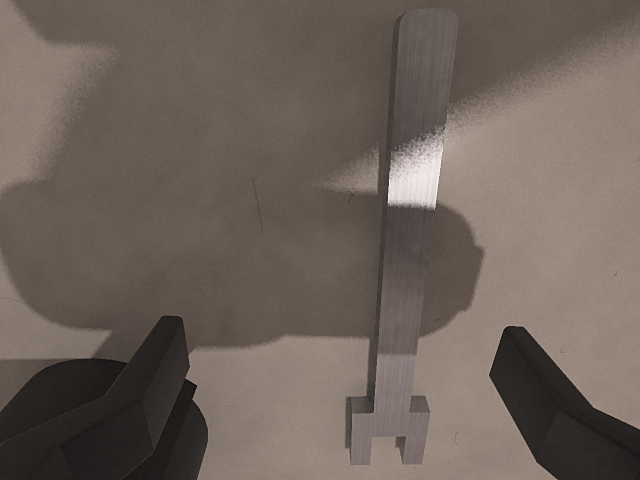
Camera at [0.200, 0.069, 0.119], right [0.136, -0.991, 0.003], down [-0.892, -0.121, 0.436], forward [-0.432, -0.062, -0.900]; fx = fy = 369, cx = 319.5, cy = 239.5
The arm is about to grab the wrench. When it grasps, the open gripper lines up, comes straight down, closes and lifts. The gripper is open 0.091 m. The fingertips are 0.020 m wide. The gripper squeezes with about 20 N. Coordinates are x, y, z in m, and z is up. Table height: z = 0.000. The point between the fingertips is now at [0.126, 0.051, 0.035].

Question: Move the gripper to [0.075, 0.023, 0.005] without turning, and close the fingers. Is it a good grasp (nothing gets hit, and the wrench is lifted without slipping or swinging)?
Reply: Yes

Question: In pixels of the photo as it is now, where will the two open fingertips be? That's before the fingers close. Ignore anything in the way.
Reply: [278, 392] and [489, 398]

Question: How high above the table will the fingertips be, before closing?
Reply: 0.005 m
